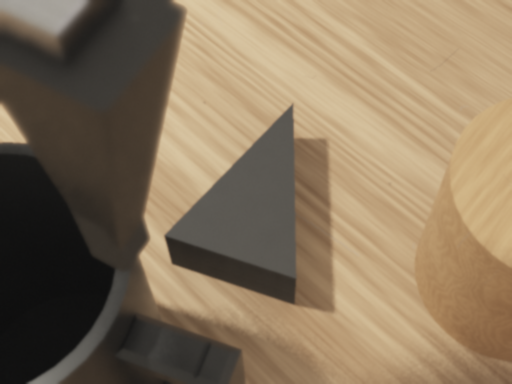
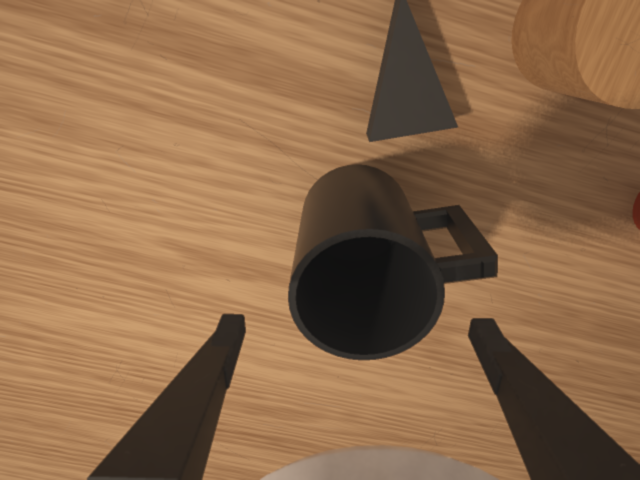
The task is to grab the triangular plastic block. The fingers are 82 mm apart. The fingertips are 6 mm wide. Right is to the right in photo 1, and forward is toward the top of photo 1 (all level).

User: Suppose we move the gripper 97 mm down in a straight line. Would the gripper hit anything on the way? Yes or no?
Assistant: Yes
